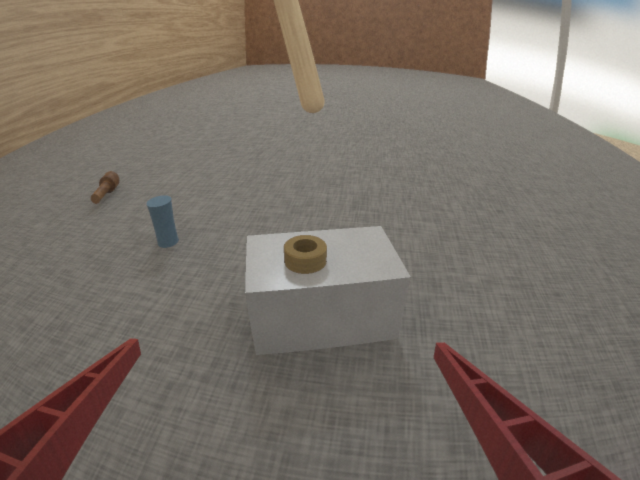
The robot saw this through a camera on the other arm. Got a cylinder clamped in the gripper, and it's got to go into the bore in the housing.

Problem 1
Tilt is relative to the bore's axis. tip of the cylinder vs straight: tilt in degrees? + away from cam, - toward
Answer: -14°
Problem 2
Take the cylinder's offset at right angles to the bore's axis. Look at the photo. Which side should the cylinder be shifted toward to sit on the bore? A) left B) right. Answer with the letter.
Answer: A
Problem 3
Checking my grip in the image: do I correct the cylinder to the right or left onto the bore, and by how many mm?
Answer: Left, 3.3 mm
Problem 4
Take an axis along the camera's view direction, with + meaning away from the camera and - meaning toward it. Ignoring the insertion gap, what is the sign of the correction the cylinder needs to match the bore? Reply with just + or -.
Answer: +
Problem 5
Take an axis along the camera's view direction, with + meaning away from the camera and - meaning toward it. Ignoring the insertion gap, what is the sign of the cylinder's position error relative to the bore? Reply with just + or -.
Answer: -
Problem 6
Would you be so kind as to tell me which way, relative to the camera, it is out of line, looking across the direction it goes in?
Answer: Toward the camera
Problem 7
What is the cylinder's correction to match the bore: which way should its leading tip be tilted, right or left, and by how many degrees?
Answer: Left, 14 degrees
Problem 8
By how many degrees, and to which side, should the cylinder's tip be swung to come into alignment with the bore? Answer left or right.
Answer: 14 degrees, left
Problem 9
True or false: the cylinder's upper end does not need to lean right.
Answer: false
